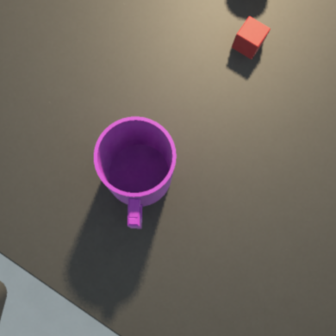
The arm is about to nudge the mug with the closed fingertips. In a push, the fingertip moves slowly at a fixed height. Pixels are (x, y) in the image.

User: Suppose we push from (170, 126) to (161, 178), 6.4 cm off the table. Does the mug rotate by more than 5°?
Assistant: Yes

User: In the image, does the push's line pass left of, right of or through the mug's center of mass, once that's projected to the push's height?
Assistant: Right of it

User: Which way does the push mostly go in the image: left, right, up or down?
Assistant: down
